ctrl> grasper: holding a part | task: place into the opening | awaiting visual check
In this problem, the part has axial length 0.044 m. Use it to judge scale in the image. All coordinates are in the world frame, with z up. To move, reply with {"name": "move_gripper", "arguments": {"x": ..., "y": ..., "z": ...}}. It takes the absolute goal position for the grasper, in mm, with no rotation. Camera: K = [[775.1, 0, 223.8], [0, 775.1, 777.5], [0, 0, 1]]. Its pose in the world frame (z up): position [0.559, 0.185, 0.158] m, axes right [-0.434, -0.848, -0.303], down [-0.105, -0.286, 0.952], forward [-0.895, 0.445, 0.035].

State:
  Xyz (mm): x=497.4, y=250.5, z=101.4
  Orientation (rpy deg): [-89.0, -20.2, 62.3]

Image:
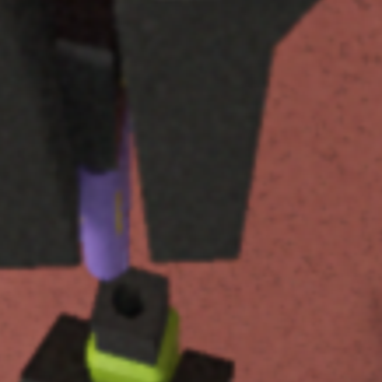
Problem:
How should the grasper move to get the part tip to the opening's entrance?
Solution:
{"name": "move_gripper", "arguments": {"x": 487.7, "y": 254.0, "z": 101.2}}
